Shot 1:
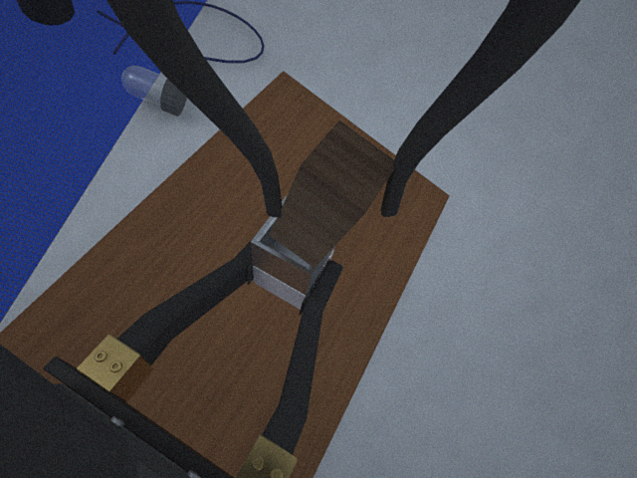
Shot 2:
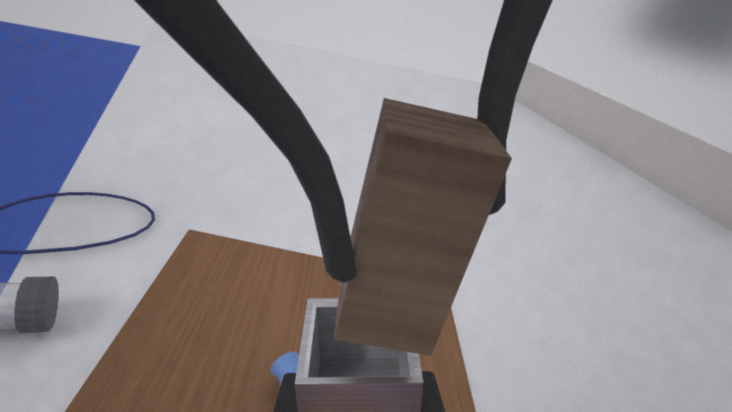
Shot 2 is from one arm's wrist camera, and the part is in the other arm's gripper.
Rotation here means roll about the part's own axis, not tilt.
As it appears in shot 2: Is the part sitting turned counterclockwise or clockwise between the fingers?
Clockwise

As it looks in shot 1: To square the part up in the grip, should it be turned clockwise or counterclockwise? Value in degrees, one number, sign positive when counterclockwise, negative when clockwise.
32
